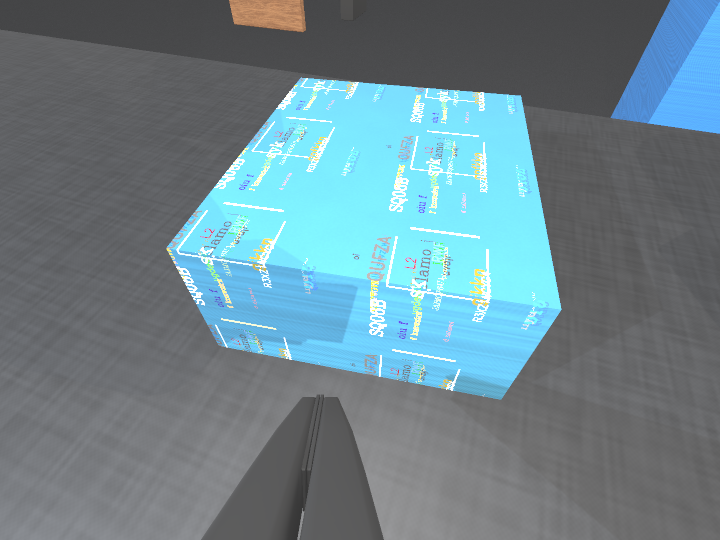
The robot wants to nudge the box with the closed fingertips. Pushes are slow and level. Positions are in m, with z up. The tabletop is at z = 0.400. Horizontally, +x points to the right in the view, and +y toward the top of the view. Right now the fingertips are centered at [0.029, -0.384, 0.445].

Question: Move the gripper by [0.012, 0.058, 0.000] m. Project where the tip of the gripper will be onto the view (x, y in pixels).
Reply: [364, 251]

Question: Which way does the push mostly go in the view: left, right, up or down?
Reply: up

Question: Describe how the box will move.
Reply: It slides along with almost no turn.
